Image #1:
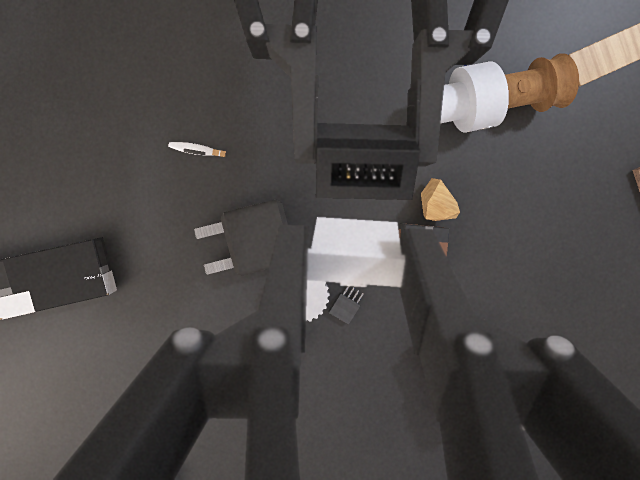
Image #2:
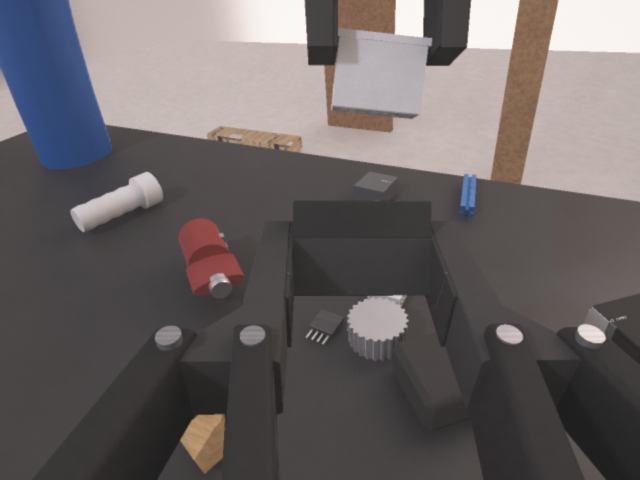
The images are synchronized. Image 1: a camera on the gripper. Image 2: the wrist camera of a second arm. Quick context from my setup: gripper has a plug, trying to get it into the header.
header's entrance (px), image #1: (366, 175)
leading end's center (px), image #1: (356, 231)
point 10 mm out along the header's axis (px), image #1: (369, 189)
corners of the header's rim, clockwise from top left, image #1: (331, 162), (403, 164), (400, 187), (330, 186)
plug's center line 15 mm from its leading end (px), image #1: (355, 259)
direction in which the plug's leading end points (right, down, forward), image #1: [0.09, -0.51, 0.86]
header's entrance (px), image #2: (358, 200)
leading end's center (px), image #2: (374, 113)
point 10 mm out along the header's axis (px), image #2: (358, 163)
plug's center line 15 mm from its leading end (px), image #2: (380, 57)
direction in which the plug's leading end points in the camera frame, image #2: [-0.10, 0.99, 0.12]
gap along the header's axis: 24.6 mm
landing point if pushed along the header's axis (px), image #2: (373, 200)
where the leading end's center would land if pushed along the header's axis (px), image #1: (350, 192)

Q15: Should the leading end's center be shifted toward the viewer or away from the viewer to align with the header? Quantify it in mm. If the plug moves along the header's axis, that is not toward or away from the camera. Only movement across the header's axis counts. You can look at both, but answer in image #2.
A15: toward, 7.3 mm

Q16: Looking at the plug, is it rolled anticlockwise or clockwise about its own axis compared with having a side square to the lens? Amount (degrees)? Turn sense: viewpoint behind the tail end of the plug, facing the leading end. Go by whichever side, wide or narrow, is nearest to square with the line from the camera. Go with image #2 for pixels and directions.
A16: anticlockwise, 7°

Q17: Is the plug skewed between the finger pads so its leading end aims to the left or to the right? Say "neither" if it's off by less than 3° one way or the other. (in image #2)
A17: left

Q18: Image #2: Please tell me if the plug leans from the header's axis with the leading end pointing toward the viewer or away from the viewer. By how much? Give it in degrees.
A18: away, 2°

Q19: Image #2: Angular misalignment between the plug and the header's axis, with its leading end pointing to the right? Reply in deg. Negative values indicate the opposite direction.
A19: -6

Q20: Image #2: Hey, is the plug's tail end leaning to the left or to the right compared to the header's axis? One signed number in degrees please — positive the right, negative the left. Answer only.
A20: 6

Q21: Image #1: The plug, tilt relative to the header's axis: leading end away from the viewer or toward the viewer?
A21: away
